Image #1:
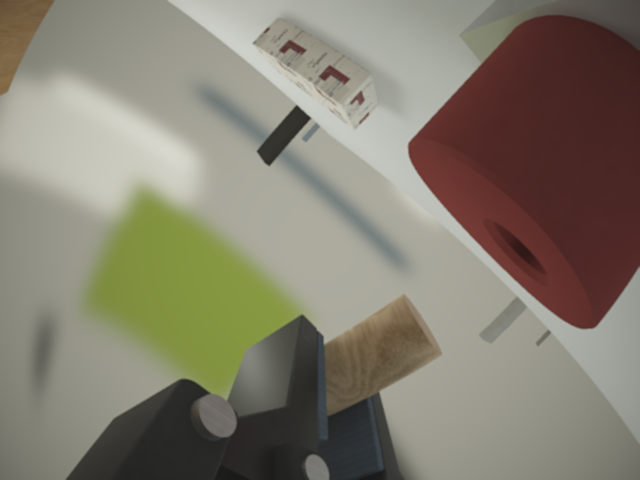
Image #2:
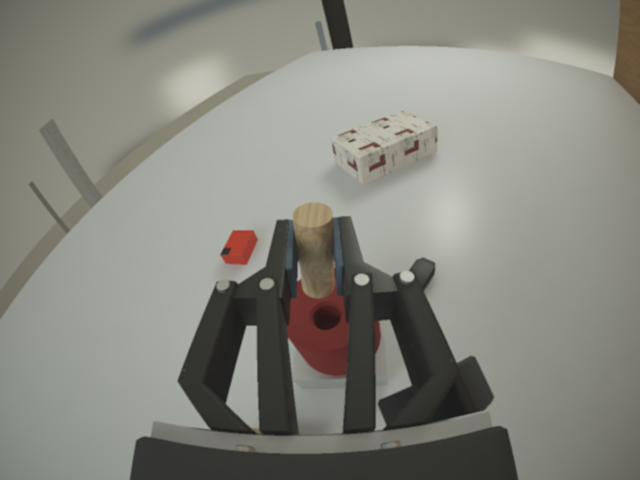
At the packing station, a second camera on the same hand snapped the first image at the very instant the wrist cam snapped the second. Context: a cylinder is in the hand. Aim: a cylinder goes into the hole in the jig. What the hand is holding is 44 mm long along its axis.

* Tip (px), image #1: (423, 324)
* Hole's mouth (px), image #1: (516, 253)
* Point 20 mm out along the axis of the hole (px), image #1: (446, 325)
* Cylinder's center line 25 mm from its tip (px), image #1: (328, 379)
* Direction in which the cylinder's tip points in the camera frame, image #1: [0.78, -0.58, -0.21]
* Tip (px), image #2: (318, 285)
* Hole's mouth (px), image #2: (326, 315)
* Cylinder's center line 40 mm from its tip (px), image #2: (313, 222)
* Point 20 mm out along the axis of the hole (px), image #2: (317, 296)
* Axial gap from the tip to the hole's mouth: 23.8 mm
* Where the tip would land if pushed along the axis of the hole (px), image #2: (327, 309)
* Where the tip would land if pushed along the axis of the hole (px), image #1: (503, 242)
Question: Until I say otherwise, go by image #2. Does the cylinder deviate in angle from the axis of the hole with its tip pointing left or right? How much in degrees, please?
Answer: Left, 10.3°
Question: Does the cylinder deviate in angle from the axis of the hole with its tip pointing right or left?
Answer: Left
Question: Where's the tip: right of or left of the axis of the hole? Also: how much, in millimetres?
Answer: Right, 2.3 mm
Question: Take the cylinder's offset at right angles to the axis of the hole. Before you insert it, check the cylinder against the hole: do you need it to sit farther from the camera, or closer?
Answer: Closer
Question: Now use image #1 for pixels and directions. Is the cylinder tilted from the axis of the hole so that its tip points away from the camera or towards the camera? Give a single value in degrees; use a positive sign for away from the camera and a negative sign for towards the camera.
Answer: 4.9
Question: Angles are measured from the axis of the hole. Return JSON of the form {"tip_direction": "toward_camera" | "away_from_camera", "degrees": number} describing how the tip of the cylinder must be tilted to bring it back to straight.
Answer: {"tip_direction": "toward_camera", "degrees": 4.9}
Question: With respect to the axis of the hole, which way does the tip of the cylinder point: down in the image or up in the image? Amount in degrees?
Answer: Down, 9.0°
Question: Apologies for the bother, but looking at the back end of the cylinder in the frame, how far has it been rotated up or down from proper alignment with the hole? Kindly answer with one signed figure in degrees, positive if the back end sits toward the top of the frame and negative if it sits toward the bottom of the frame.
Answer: +9.0°
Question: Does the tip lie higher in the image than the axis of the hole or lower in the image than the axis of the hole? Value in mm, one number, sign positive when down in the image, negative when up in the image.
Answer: -3.5
